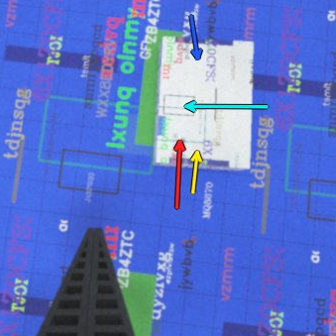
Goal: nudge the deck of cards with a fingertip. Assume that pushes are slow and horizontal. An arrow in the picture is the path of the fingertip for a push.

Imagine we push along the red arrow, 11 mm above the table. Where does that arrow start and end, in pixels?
From [176, 207] to [180, 141]

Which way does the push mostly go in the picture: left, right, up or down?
up

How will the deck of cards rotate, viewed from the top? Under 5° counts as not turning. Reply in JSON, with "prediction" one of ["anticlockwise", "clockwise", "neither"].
{"prediction": "clockwise"}
